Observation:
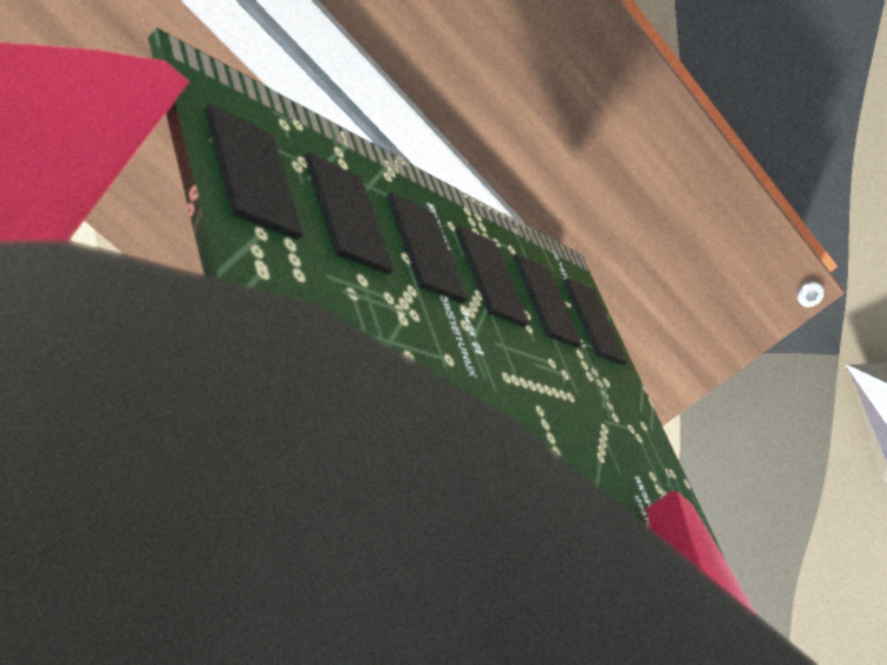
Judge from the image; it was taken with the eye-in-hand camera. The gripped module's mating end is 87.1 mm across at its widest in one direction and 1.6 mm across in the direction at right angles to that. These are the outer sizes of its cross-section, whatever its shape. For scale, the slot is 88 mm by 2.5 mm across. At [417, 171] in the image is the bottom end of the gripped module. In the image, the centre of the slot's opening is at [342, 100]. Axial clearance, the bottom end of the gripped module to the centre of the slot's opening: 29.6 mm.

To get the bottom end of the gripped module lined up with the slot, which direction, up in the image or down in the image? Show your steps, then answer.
Leading end at [417, 171], slot at [342, 100]
Gap along the axis ≈ 29.6 mm
Pushed straight in, it lands at [410, 114]
Its miss has a component of 14.7 px down in the image
Scale that way ≈ 6.06 px/mm
Offset = 14.7 / 6.06 = 2.4 mm
Answer: Up
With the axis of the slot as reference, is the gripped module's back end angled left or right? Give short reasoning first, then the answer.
Leading end at [417, 171]
30 mm back along its center line: [489, 354]
If it were straight, that would be at [429, 257]
The difference has a component of 64.4 px right
At about 8.54 px/mm, that's 64.4 / 8.54 = 7.5 mm
Its back end leans asin(7.5 / 30) = 14° that way, so its leading end points left
Answer: Right
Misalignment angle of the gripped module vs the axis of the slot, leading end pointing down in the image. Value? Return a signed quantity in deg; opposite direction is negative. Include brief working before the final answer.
Leading end at [417, 171]
30 mm back along its center line: [489, 354]
If it were straight, that would be at [429, 257]
The difference has a component of 118.6 px down in the image
At about 7.67 px/mm, that's 118.6 / 7.67 = 15.5 mm
Its back end leans asin(15.5 / 30) = 31° that way, so its leading end points up in the image
Answer: -31
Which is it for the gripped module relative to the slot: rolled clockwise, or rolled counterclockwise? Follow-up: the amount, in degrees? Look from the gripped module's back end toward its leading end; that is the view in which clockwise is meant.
Counterclockwise, 4°
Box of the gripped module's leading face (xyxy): [164, 34, 575, 255]
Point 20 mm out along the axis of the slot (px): [339, 135]
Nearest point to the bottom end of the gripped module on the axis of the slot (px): [337, 156]
